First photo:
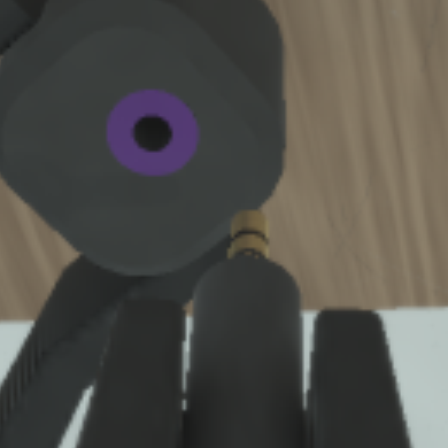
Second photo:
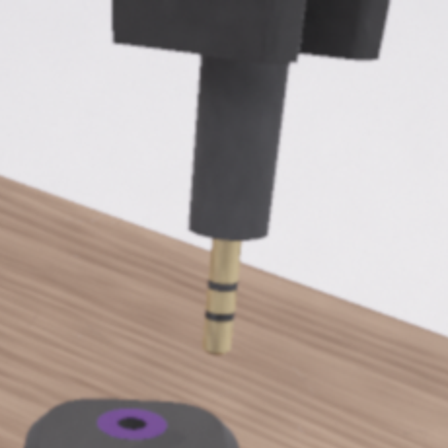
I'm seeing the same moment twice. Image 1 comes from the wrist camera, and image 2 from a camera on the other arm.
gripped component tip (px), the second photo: (216, 351)

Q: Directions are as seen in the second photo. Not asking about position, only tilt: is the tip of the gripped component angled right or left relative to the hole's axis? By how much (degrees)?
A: 0°
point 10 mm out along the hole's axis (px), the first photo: (145, 182)
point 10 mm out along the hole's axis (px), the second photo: (135, 345)
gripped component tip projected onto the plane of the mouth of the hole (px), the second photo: (209, 414)
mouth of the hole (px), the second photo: (132, 423)

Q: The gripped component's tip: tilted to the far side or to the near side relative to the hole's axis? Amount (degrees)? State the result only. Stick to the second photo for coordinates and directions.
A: 0°
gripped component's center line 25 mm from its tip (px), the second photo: (238, 120)
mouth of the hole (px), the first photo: (152, 133)
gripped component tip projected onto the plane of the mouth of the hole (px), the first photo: (251, 182)
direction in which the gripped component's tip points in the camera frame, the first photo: [0.02, -0.61, 0.79]

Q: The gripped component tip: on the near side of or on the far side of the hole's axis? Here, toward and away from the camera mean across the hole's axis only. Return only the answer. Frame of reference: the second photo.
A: far side

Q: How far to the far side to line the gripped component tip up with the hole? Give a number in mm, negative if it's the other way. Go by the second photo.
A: -4.3
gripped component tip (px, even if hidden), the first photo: (250, 223)

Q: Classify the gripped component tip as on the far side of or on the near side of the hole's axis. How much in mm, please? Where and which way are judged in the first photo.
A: far side, 4.0 mm

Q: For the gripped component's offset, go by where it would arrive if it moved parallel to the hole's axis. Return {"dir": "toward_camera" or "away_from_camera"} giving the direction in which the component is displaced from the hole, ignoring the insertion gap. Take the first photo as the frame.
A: {"dir": "away_from_camera"}
